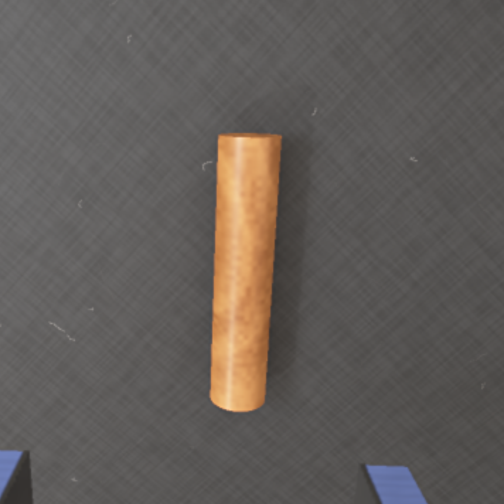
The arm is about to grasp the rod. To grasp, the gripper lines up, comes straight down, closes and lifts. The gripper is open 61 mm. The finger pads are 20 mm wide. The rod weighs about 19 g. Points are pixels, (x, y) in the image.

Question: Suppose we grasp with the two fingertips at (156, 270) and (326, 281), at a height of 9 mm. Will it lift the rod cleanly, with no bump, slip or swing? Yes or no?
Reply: Yes
